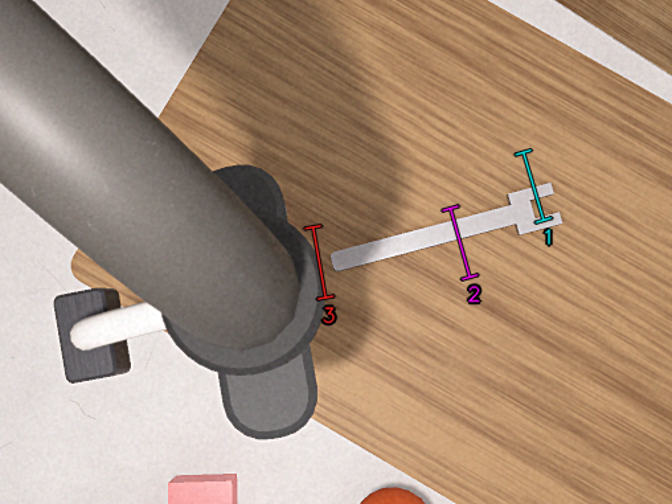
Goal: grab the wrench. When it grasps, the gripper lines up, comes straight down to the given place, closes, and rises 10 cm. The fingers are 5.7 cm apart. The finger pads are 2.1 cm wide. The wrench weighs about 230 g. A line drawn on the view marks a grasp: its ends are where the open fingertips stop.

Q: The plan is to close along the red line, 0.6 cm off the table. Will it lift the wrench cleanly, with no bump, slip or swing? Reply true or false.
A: false
